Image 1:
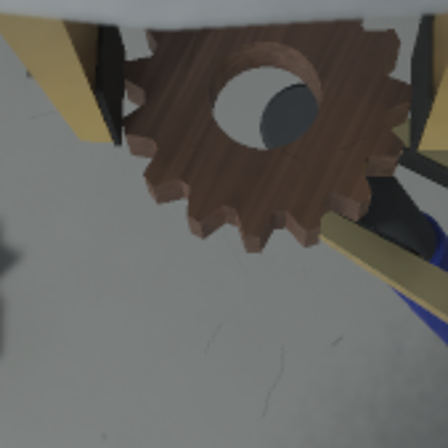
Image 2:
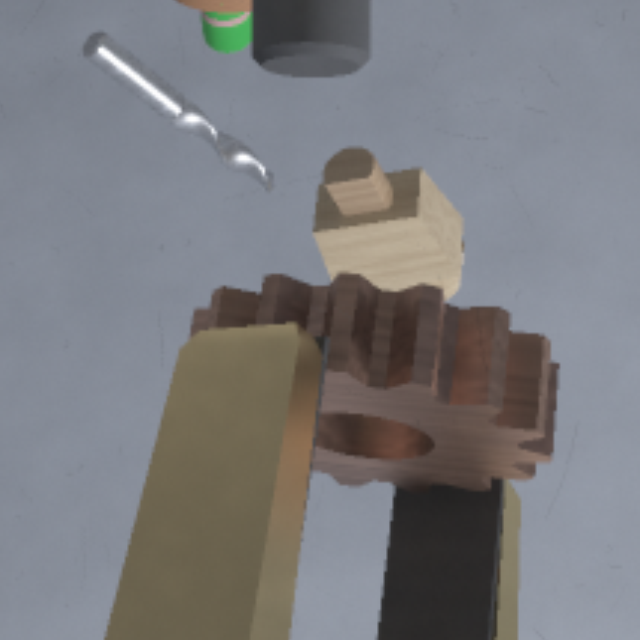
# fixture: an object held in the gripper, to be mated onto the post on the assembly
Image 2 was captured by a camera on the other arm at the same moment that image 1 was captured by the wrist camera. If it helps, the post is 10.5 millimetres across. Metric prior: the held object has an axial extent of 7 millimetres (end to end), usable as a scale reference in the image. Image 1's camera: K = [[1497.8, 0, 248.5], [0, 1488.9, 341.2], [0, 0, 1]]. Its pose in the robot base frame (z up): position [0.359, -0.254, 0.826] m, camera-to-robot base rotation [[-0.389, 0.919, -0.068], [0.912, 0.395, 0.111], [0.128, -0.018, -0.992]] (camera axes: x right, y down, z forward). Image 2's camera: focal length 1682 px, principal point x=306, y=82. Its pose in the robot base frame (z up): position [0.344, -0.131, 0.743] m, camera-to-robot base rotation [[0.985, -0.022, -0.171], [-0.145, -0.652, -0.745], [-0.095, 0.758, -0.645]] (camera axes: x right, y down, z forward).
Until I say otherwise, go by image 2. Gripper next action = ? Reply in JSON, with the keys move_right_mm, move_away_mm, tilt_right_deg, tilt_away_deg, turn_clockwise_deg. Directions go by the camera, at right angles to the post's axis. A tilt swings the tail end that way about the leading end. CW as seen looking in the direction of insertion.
{"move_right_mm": -5.5, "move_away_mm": 8.1, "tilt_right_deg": 7, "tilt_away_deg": 16, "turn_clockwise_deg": 0}
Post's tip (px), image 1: x=298, y=120
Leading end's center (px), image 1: x=266, y=118
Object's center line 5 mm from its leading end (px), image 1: x=265, y=102
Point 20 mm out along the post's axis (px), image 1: x=245, y=58
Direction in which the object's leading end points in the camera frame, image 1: [0.02, 0.16, 0.99]
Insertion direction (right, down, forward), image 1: [0.32, 0.20, 0.93]
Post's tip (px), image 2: x=310, y=66
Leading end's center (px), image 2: x=374, y=345
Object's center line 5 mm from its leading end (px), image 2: x=366, y=406
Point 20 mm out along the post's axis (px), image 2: x=307, y=297
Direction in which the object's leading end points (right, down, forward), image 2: [0.14, -0.87, 0.47]
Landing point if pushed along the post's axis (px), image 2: x=376, y=45
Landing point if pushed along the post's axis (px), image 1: x=329, y=187
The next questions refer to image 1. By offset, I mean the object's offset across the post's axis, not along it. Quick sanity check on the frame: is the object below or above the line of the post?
Below
